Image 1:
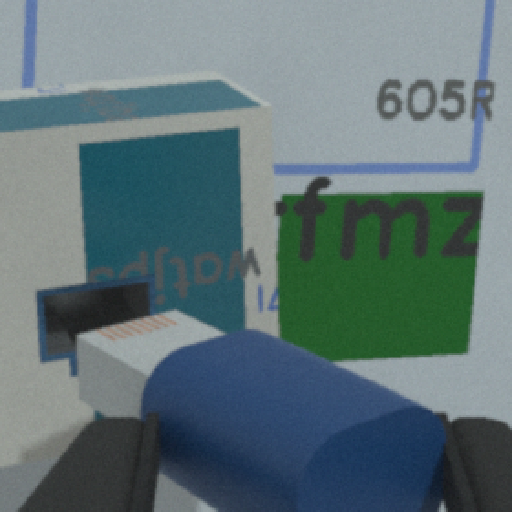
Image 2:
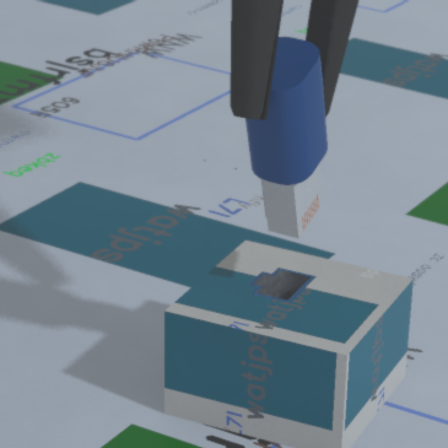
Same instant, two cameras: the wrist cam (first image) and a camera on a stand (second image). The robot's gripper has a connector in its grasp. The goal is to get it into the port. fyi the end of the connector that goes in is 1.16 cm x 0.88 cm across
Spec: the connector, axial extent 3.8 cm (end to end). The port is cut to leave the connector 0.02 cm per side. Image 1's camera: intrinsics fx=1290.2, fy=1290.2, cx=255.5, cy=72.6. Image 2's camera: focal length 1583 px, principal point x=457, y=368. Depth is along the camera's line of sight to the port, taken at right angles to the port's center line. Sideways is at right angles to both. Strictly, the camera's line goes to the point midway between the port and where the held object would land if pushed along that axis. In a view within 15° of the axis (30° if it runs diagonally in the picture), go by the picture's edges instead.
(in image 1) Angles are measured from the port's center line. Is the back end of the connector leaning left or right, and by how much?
Right, 18°
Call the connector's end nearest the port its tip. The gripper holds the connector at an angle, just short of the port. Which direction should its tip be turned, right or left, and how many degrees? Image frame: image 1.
Right, 18 degrees
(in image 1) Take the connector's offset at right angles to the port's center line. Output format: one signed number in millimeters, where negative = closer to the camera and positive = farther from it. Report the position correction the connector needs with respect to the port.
1.8
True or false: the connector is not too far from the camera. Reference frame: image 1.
True
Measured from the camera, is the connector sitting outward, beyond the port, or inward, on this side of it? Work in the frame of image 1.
Inward
